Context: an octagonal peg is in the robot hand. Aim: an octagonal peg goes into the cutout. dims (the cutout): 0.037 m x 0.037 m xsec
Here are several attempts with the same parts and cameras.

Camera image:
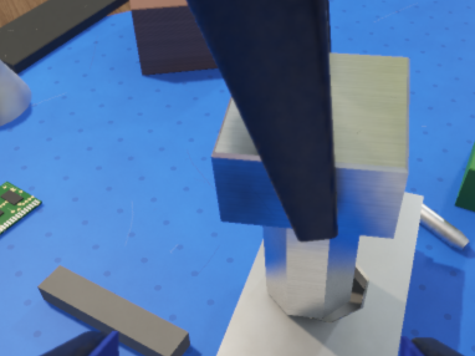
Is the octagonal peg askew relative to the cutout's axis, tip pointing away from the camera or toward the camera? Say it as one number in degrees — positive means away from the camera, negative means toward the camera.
2
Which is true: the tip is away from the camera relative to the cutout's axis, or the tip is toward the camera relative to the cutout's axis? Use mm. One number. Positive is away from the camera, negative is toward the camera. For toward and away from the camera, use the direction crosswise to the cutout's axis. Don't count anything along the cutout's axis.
-3
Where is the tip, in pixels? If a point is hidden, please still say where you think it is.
(309, 283)
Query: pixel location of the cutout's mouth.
(322, 282)
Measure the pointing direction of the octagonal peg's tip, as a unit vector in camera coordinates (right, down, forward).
[0.04, 0.61, 0.79]
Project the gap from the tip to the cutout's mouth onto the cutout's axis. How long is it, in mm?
1 mm

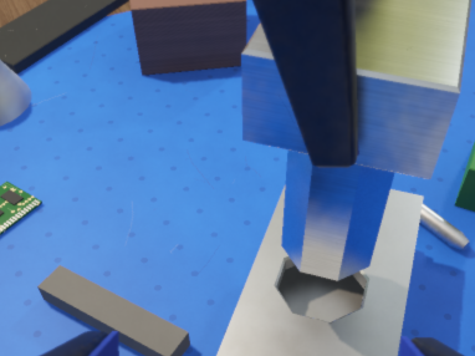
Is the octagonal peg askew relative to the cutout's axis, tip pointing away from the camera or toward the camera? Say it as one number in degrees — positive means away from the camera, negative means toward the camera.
0
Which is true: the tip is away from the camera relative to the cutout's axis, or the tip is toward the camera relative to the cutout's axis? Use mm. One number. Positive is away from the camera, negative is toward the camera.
0
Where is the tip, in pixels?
(328, 244)
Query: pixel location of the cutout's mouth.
(322, 282)
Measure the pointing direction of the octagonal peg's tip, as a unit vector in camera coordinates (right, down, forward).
[-0.02, 0.63, 0.78]
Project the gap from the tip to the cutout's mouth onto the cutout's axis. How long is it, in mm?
25 mm

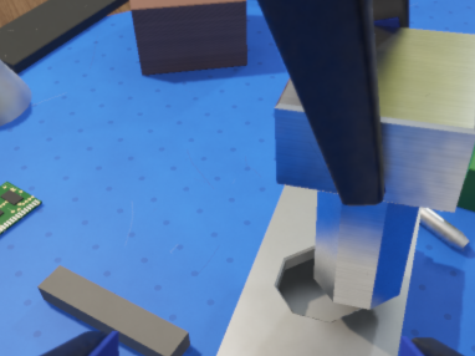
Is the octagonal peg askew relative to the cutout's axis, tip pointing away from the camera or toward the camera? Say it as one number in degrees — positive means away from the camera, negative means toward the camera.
-2
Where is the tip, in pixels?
(358, 275)
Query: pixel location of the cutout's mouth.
(322, 282)
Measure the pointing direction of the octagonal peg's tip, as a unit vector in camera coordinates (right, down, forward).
[0.04, 0.67, 0.74]
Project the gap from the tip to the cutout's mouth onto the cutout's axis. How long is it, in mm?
9 mm

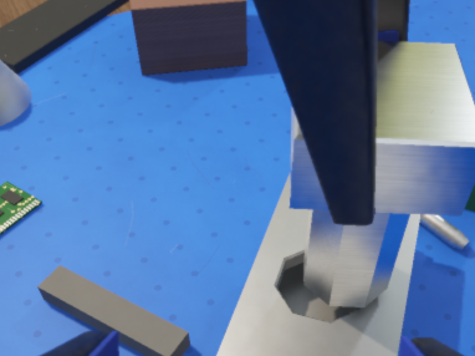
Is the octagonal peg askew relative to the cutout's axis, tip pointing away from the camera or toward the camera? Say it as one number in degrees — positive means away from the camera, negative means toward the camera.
0
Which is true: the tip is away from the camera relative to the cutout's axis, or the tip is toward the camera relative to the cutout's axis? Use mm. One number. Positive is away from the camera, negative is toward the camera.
4
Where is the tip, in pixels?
(344, 274)
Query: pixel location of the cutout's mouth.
(322, 282)
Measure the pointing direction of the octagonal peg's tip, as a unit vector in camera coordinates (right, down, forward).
[-0.02, 0.63, 0.77]
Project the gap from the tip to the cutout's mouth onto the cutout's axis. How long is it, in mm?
3 mm

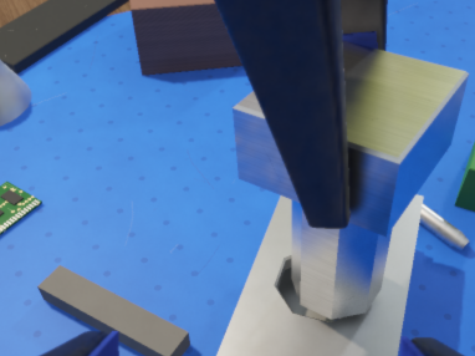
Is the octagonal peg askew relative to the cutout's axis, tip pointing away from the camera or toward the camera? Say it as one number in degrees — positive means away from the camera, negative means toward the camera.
-3
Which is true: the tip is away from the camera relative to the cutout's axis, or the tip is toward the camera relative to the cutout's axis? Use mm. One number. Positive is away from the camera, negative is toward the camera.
-2
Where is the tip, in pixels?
(335, 285)
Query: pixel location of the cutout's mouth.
(322, 282)
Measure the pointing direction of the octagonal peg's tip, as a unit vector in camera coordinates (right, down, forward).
[0.03, 0.68, 0.73]
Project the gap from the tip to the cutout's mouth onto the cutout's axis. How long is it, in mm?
2 mm

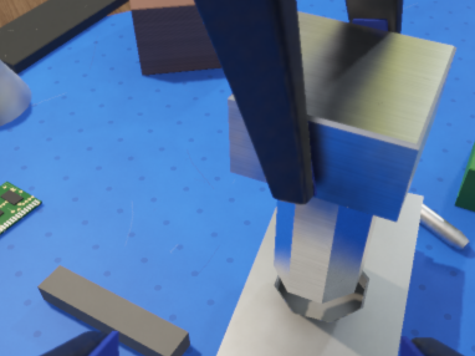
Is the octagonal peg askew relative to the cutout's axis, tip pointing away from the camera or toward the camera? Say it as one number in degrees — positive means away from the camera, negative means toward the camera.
0
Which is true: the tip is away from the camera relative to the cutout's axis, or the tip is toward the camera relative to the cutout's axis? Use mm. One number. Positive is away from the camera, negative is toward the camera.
0
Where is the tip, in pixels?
(318, 268)
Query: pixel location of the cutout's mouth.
(322, 282)
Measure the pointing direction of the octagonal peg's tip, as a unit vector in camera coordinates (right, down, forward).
[-0.02, 0.63, 0.78]
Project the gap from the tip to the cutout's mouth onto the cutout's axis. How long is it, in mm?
9 mm

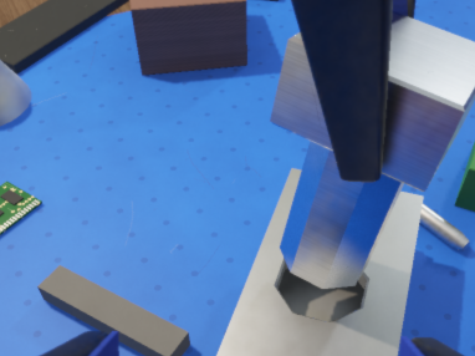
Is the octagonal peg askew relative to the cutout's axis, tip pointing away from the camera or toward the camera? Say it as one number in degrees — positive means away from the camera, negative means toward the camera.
-8
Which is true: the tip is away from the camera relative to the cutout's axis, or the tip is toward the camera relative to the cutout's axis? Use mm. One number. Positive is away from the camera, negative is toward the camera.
4
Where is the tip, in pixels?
(322, 258)
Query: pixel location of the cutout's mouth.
(322, 282)
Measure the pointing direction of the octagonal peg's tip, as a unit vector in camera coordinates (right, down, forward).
[-0.19, 0.70, 0.68]
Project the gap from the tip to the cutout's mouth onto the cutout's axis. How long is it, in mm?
11 mm

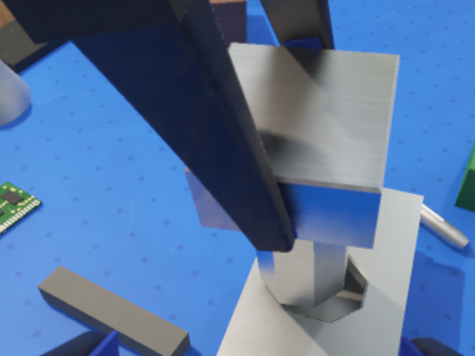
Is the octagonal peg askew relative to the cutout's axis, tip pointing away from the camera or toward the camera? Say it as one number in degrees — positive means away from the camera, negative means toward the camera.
9
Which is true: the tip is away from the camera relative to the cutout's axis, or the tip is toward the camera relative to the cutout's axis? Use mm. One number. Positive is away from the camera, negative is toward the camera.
1
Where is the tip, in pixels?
(304, 270)
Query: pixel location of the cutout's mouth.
(322, 282)
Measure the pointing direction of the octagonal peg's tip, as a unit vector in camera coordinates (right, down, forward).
[0.08, 0.52, 0.85]
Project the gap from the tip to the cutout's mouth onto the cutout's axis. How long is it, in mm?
4 mm
